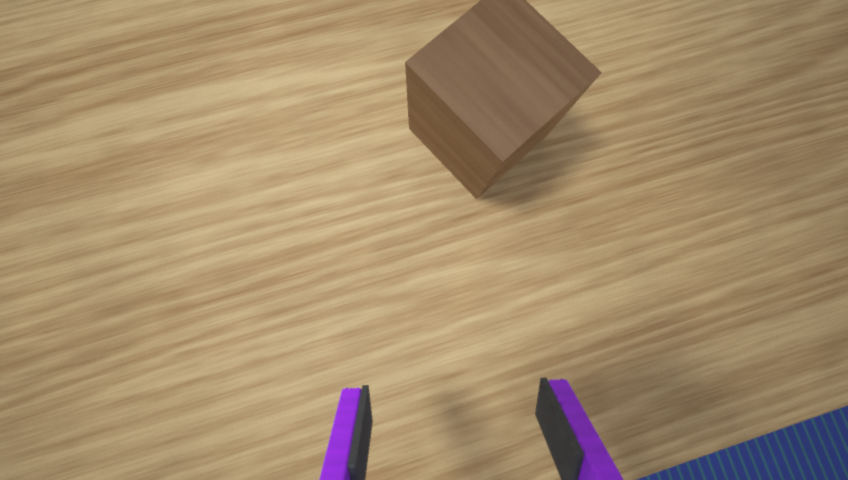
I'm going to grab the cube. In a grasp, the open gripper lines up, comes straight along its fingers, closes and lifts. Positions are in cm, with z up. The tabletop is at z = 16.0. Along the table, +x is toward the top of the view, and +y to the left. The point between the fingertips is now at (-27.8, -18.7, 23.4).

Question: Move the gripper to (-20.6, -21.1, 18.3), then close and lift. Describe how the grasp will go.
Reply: The fingers miss it, and close on air.

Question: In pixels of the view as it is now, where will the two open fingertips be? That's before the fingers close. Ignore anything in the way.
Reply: (438, 210) and (540, 207)

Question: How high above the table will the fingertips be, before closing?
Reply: 2.3 cm

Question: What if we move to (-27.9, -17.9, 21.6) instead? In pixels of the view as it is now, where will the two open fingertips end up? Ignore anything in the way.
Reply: (355, 386) and (496, 380)

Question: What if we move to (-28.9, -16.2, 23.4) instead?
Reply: (285, 440) and (455, 432)

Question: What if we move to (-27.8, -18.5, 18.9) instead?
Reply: (382, 365) and (496, 360)
